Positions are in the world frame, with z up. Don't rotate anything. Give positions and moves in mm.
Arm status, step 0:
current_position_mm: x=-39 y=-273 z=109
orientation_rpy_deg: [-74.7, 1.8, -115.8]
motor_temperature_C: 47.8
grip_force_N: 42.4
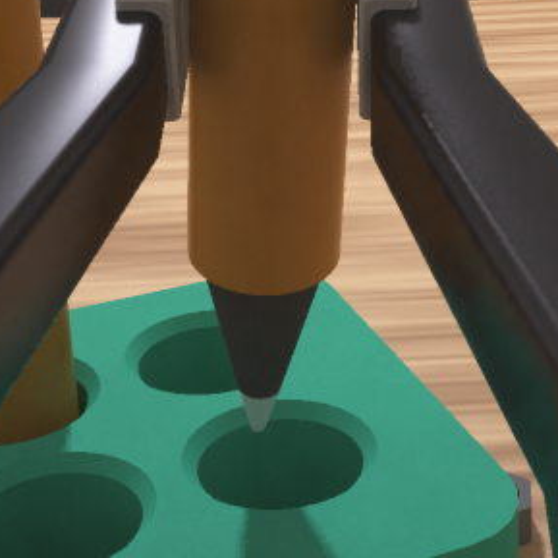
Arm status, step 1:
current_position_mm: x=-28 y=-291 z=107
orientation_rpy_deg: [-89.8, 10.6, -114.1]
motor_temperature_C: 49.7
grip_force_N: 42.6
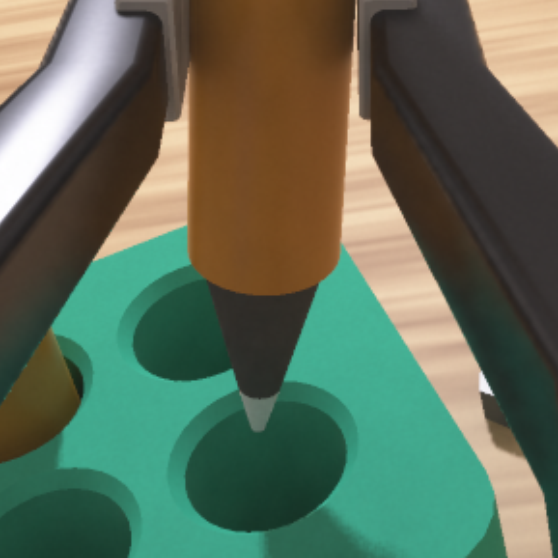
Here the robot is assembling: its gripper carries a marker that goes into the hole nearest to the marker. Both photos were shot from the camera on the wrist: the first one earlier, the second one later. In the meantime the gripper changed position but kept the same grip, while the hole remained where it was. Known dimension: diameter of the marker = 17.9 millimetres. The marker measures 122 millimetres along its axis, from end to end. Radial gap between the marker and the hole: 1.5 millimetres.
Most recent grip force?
42.6 N
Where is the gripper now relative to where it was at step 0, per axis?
x=11 y=-18 z=-2
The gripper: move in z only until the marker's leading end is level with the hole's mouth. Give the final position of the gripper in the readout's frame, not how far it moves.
x=-28 y=-291 z=104
